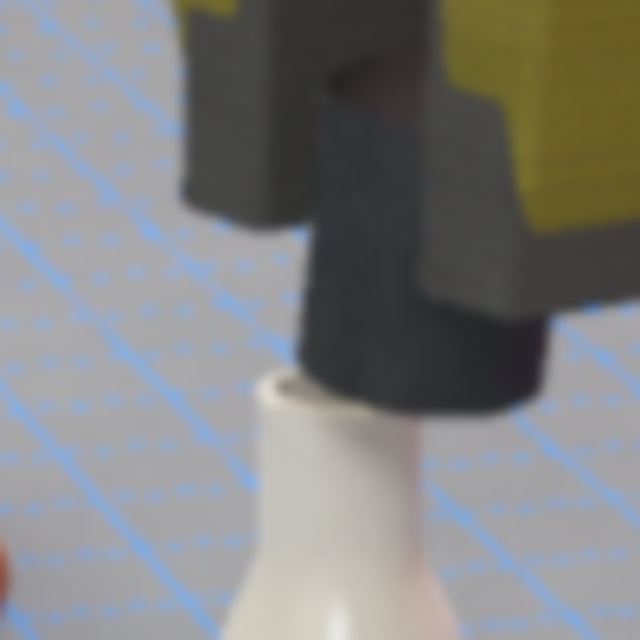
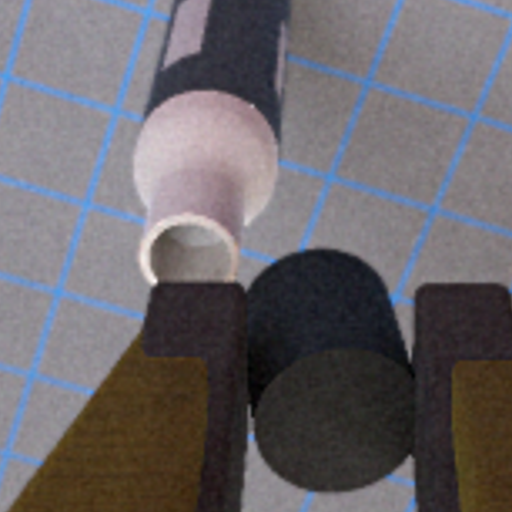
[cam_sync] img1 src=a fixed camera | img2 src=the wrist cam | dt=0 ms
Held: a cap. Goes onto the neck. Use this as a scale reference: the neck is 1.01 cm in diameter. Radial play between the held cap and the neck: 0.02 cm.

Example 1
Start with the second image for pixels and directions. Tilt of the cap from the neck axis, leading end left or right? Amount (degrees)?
Left, 7 degrees
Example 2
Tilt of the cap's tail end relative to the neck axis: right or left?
Right
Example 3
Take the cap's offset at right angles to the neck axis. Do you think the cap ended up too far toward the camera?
No
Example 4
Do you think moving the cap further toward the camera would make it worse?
No
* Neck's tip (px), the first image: [340, 386]
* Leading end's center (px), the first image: [419, 373]
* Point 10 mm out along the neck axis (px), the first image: [339, 230]
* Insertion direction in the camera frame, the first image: [-0.02, 0.97, 0.25]
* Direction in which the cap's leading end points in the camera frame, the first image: [-0.14, 0.94, 0.32]
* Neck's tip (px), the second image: [189, 259]
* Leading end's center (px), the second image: [315, 314]
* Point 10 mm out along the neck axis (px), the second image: [179, 317]
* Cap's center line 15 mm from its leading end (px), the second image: [335, 404]
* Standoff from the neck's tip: 4.4 mm
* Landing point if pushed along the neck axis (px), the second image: [316, 289]
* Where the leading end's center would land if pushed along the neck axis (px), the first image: [419, 444]
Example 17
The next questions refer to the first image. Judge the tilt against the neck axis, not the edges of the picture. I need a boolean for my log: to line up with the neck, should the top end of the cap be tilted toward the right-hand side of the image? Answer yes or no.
no
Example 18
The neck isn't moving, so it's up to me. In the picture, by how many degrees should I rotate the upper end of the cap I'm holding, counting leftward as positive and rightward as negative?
7°
